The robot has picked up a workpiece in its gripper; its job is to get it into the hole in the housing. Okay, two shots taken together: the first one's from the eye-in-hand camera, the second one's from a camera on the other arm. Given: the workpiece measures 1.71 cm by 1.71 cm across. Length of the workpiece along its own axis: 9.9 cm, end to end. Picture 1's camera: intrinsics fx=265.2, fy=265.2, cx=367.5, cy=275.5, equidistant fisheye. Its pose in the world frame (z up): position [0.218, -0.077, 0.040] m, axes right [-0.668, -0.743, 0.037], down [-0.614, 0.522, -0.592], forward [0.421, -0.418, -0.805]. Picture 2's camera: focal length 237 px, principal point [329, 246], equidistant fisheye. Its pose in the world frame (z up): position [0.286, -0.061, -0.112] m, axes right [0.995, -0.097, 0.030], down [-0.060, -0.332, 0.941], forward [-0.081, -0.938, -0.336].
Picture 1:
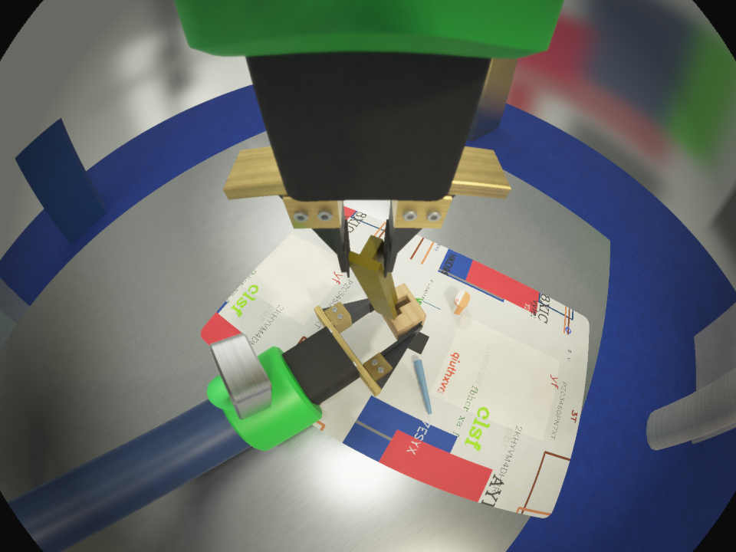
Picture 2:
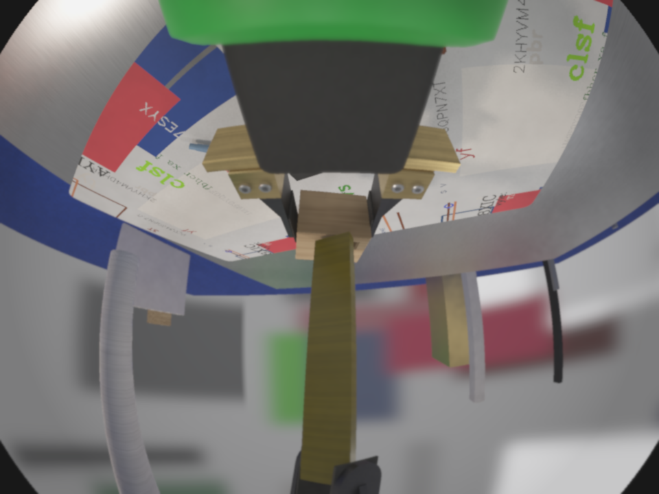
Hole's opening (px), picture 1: [399, 302]
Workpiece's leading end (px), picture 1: [389, 307]
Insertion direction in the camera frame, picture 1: [0.08, 0.50, 0.86]
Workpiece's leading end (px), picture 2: [339, 246]
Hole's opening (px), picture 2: [336, 250]
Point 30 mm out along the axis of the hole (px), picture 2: [338, 306]
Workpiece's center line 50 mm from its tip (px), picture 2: [337, 352]
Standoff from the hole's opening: 3.3 mm
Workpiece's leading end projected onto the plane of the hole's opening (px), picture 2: [338, 240]
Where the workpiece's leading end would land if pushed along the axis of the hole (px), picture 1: [389, 308]
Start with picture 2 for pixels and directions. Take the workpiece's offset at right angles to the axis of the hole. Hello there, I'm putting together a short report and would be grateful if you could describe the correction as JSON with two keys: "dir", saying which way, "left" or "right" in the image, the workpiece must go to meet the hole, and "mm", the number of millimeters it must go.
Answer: {"dir": "left", "mm": 1.2}
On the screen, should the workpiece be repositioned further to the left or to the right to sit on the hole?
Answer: It should be repositioned further to the left.
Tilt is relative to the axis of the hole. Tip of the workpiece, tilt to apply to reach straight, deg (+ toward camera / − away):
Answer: 8.8°
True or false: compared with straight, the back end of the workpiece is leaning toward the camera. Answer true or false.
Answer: true
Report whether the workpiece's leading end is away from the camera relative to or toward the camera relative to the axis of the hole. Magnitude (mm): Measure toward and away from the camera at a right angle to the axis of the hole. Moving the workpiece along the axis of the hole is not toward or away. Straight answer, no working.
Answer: Toward, 10.0 mm
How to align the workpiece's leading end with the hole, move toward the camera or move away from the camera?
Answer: Away
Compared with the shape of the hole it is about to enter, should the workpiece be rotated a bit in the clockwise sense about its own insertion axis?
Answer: Yes
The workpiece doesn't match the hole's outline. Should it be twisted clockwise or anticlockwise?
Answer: clockwise
